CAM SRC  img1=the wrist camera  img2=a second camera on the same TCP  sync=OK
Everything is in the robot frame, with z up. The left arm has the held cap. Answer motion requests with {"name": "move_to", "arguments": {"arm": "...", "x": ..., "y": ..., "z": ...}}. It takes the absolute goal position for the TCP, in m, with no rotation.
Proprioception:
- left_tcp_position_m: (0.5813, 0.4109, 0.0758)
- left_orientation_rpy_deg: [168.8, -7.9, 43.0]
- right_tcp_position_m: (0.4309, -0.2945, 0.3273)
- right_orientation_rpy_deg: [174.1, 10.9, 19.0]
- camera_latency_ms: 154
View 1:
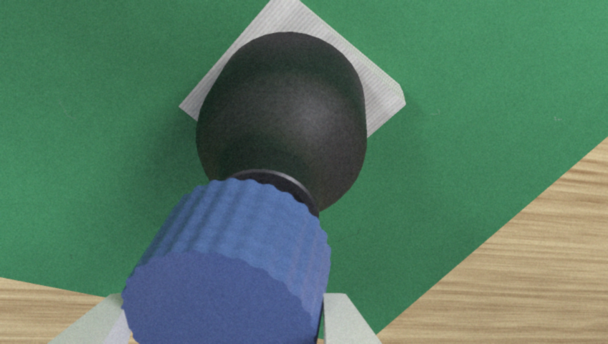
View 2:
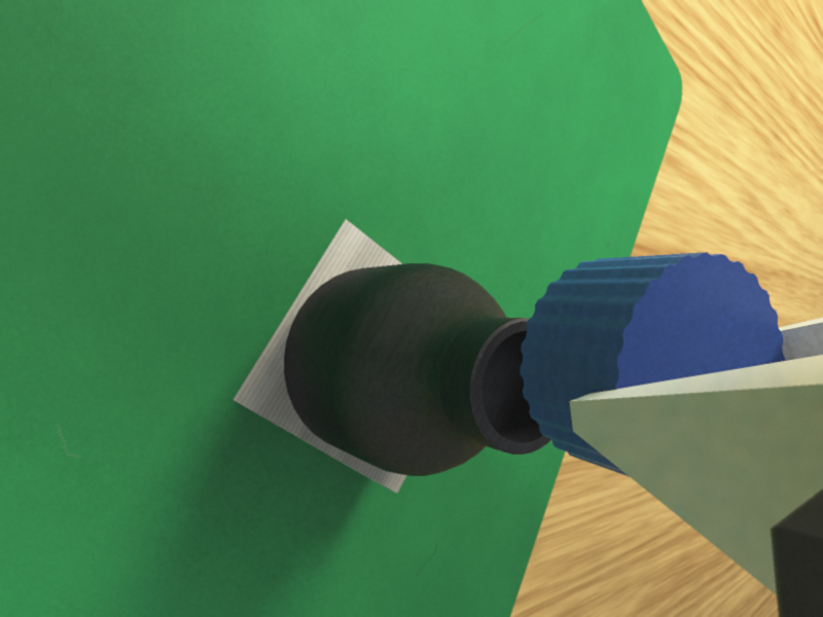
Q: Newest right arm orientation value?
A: [174.1, 10.9, 19.0]

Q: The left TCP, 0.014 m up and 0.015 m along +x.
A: {"name": "move_to", "arguments": {"arm": "left", "x": 0.5963, "y": 0.4109, "z": 0.0898}}
